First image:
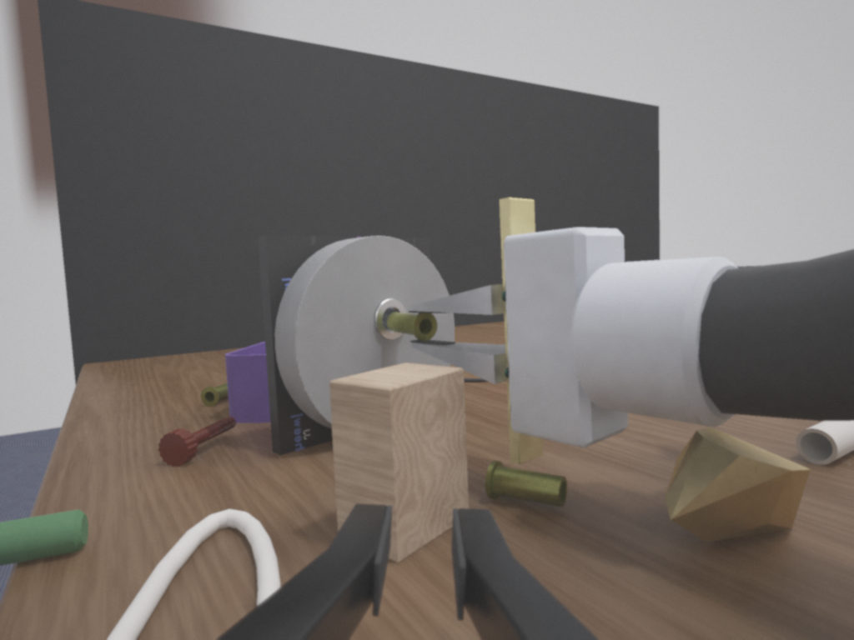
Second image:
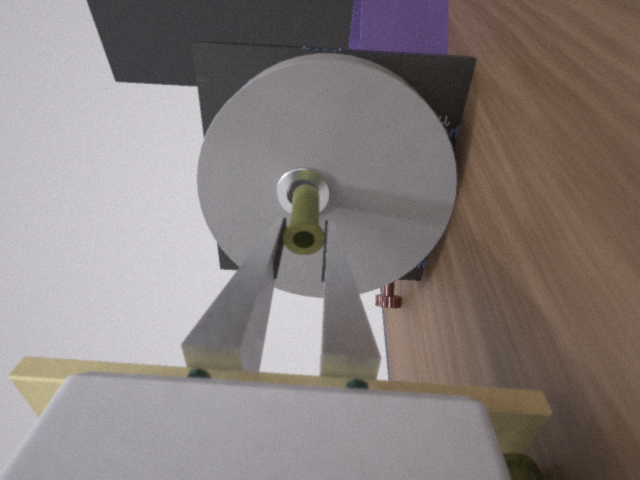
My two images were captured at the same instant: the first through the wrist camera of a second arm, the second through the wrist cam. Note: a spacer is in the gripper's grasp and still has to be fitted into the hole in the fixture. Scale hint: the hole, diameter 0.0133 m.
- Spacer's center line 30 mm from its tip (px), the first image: (424, 326)

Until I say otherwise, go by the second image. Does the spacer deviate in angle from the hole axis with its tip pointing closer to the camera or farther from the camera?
Closer
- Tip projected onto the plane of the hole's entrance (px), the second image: (306, 193)
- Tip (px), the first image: (395, 322)
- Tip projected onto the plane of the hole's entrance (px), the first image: (392, 321)
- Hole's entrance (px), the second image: (303, 194)
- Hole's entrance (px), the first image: (392, 319)
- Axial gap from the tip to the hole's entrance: 2.4 mm
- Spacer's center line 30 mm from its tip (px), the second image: (303, 238)

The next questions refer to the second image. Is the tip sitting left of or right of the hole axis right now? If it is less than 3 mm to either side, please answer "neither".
neither
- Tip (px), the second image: (306, 195)

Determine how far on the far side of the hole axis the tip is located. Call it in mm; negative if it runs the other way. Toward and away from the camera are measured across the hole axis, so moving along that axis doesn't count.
-0.6

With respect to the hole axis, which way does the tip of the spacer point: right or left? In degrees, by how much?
Left, 3°

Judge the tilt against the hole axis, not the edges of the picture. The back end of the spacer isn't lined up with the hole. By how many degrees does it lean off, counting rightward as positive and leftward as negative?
+3°
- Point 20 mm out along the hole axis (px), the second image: (299, 215)

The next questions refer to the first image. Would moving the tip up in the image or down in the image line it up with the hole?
Up

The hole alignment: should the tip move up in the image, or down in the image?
Up
